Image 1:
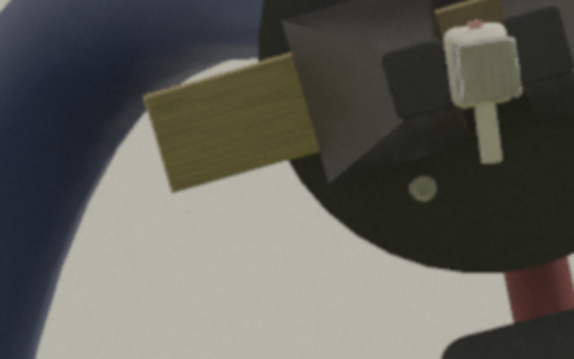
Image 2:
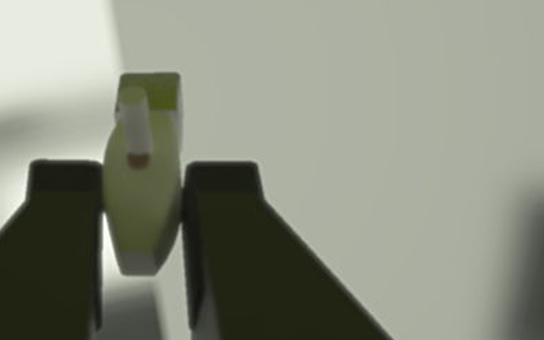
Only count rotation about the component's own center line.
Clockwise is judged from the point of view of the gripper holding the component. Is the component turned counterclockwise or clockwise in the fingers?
Counterclockwise
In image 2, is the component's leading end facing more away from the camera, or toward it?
Away
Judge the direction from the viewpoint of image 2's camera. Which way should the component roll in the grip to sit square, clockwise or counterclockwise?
Clockwise
